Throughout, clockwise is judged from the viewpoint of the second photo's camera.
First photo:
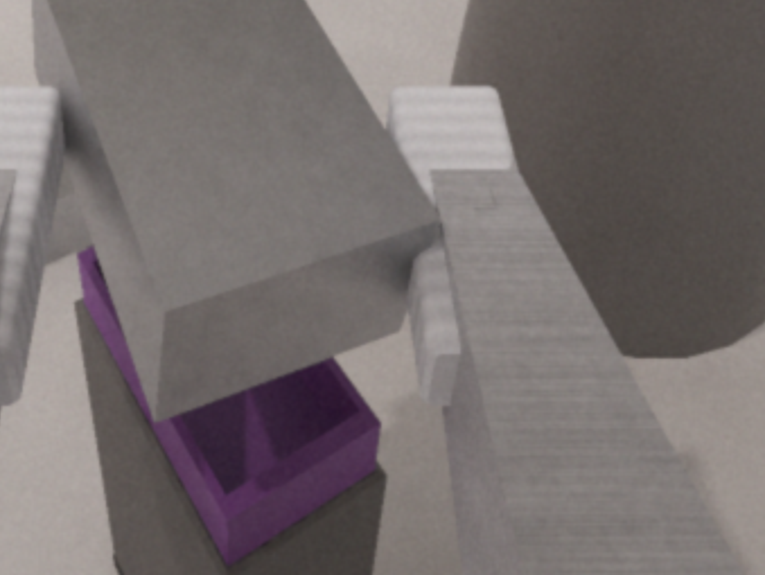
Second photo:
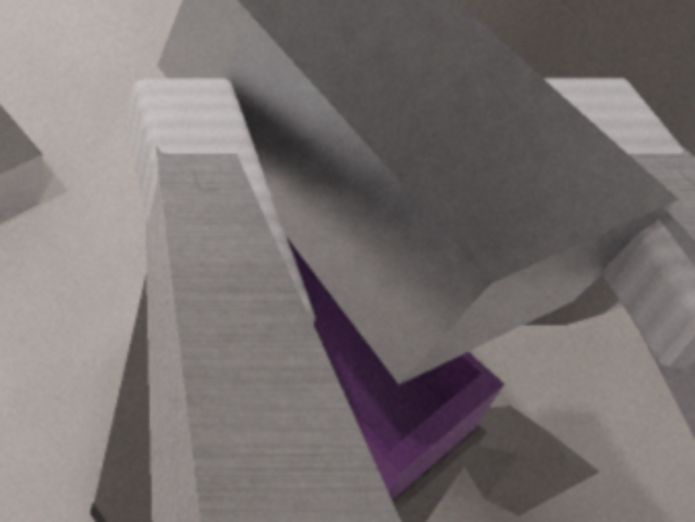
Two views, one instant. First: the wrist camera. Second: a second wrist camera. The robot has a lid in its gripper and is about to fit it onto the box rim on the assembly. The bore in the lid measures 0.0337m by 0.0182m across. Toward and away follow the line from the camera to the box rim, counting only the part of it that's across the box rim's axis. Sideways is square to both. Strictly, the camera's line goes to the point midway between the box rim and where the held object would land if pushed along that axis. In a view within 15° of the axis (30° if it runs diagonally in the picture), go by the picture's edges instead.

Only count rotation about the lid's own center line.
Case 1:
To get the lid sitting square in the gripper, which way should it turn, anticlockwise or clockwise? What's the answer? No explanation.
clockwise
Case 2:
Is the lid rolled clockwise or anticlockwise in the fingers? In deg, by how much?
anticlockwise, 23 deg
